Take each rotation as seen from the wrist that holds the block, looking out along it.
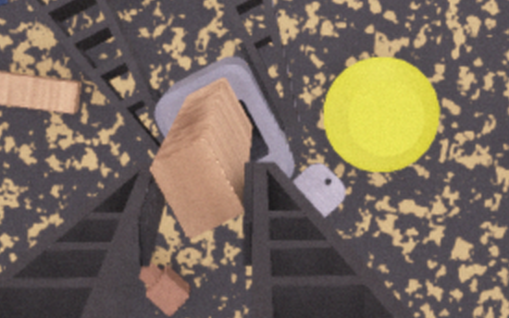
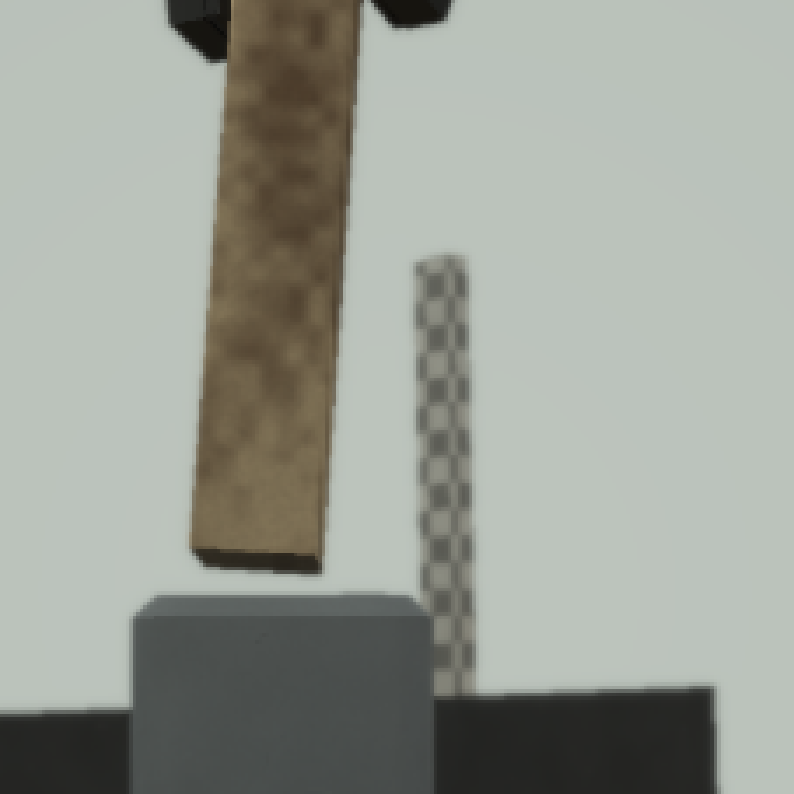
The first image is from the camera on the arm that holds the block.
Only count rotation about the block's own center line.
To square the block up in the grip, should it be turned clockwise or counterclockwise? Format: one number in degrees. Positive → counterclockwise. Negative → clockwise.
-27
